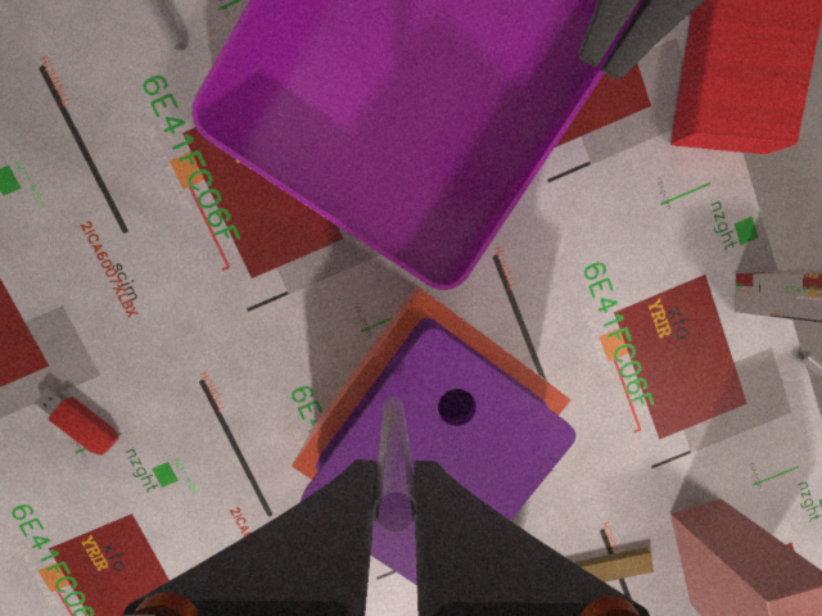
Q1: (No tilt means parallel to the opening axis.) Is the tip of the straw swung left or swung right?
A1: It's swung left.

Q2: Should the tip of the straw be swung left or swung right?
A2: It should be swung right.

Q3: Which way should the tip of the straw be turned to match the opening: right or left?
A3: Right

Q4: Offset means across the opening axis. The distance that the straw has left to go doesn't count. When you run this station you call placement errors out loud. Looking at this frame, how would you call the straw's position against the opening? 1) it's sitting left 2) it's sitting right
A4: 1

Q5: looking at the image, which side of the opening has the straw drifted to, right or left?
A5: left

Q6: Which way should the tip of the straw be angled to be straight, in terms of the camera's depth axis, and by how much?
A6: Toward the camera, 7°

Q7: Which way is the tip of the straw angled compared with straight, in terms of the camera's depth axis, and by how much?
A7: Away from the camera, 7°

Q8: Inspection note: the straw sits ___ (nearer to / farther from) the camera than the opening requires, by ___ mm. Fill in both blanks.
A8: Nearer to, 7.3 mm

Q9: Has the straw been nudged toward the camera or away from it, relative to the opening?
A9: Toward it
